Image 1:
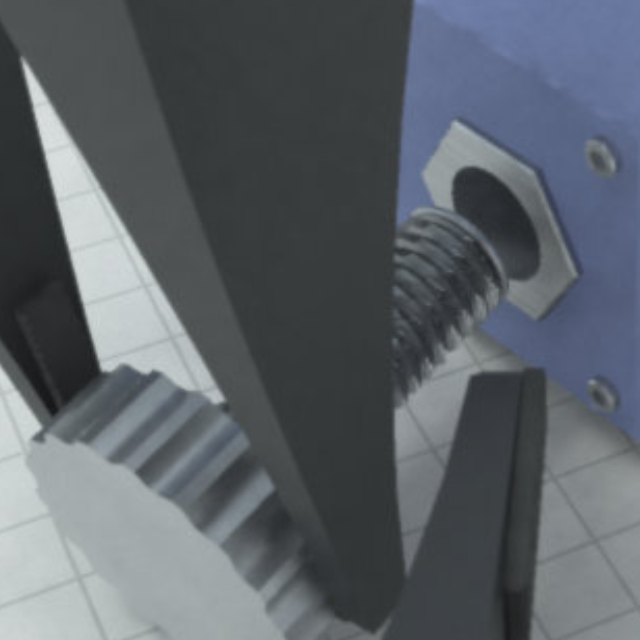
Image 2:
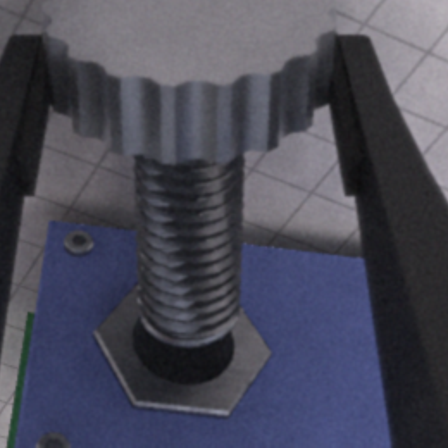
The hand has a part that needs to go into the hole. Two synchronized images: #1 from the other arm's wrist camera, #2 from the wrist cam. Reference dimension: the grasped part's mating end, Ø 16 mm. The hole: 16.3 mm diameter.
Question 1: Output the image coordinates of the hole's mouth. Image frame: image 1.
[495, 224]
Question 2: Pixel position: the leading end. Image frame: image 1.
[461, 252]
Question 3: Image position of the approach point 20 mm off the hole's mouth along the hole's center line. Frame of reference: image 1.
[373, 302]
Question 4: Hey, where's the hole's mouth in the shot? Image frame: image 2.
[183, 340]
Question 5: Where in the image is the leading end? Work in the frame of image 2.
[189, 311]
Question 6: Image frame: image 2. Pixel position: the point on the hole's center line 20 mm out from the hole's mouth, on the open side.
[204, 255]
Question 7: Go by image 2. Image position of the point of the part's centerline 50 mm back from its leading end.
[189, 36]
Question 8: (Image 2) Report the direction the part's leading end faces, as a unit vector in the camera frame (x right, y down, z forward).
[0.00, 0.85, 0.52]
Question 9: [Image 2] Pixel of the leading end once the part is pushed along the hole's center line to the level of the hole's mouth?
[183, 335]
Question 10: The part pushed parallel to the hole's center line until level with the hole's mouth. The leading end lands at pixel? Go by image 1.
[496, 230]
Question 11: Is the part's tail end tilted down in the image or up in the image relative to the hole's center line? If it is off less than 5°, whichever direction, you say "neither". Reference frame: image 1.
down
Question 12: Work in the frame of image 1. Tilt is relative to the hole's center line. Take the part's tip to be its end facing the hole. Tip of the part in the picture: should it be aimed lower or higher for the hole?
lower
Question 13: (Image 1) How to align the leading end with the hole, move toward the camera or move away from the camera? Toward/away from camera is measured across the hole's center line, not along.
toward
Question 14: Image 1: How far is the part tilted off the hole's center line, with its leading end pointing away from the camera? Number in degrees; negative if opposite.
1
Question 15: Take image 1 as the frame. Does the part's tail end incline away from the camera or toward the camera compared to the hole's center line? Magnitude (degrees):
toward, 1°
